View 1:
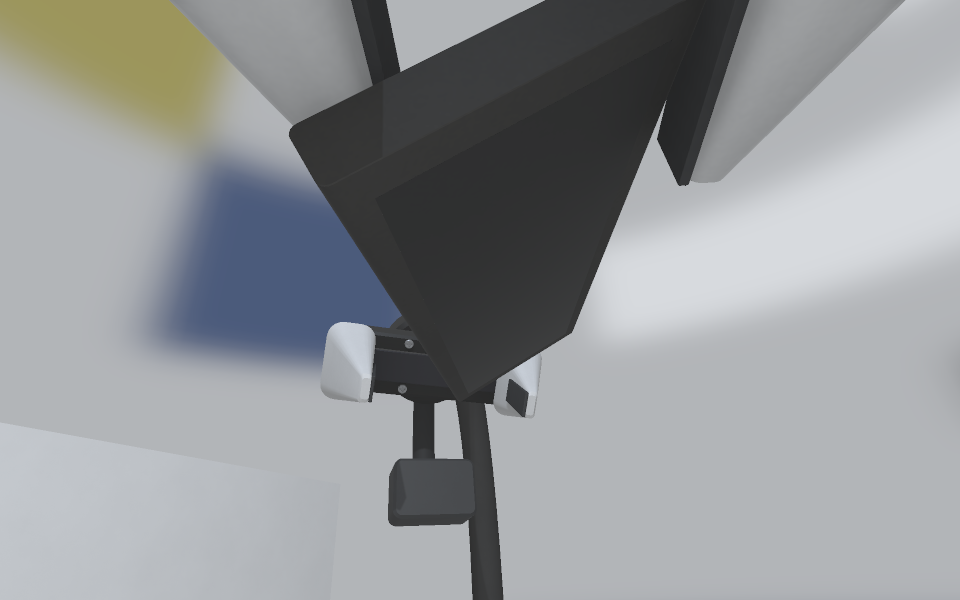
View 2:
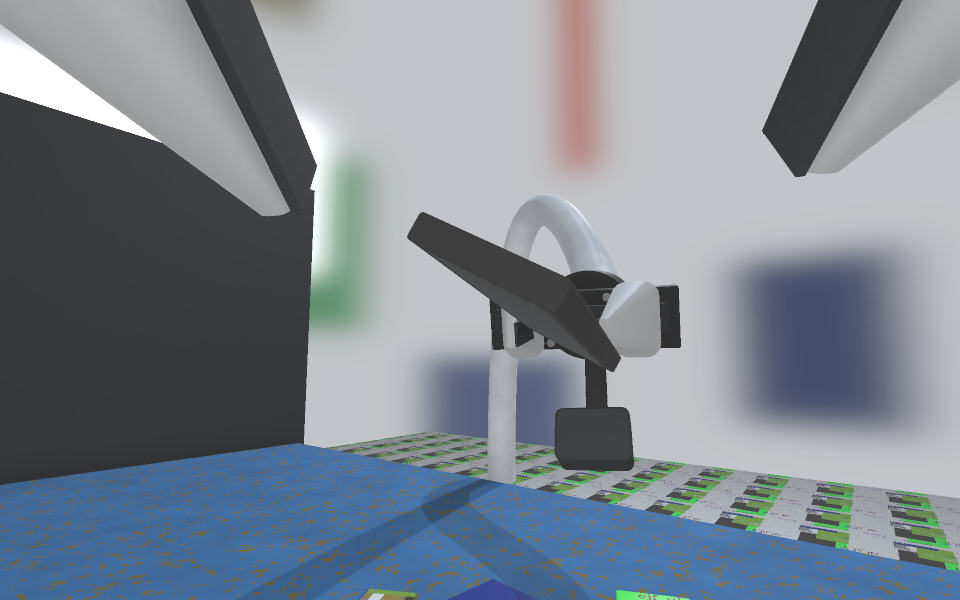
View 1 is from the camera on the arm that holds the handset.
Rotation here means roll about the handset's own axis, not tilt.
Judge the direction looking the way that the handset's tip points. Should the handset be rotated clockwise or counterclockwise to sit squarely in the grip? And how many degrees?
Clockwise, 28 degrees

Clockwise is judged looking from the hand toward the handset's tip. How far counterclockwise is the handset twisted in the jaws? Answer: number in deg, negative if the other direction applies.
+28

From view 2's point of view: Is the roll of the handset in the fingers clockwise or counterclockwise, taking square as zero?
Clockwise
